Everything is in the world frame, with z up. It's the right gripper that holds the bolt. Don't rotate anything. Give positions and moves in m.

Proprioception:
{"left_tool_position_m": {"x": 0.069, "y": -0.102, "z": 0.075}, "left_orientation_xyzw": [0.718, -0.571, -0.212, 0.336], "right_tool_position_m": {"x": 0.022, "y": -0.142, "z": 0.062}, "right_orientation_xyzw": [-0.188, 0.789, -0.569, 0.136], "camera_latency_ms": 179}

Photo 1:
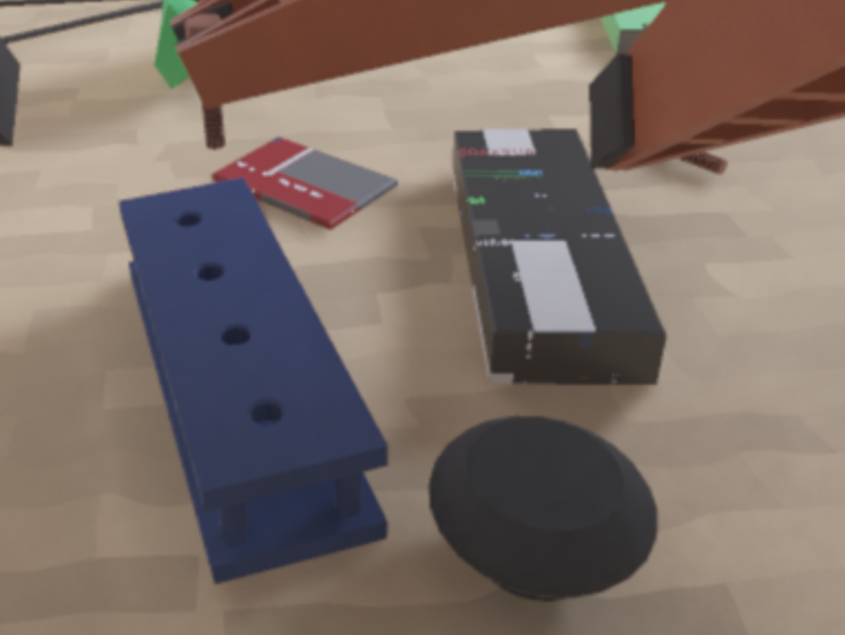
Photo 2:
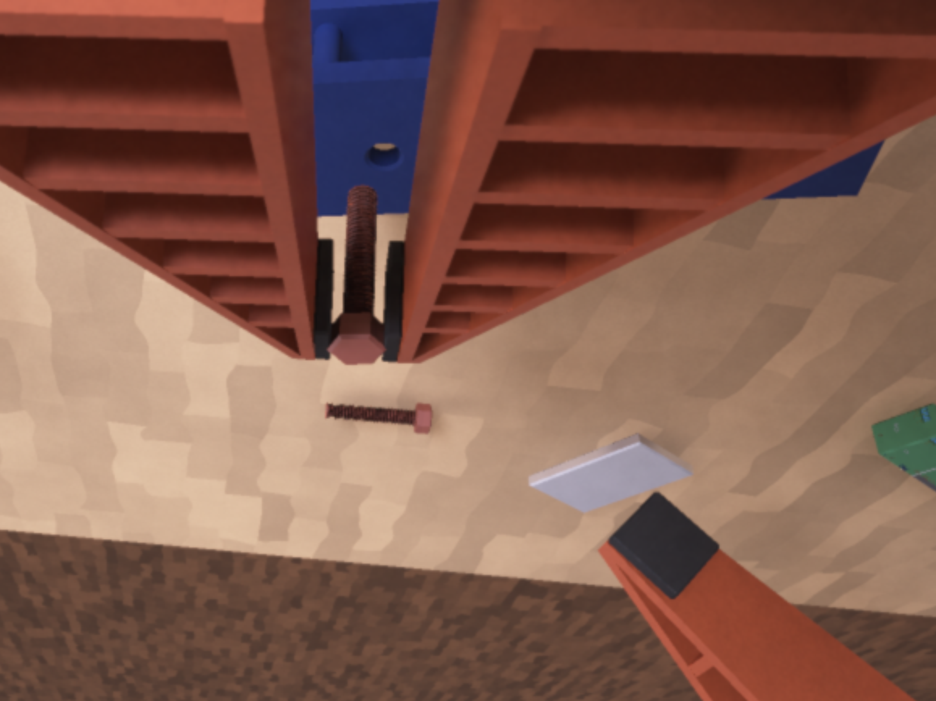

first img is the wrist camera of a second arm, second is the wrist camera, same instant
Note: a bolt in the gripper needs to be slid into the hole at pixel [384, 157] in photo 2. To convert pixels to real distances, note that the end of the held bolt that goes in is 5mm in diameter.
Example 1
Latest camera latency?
179 ms
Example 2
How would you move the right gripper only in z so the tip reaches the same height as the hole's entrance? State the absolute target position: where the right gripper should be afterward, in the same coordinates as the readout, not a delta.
{"x": 0.022, "y": -0.142, "z": 0.045}
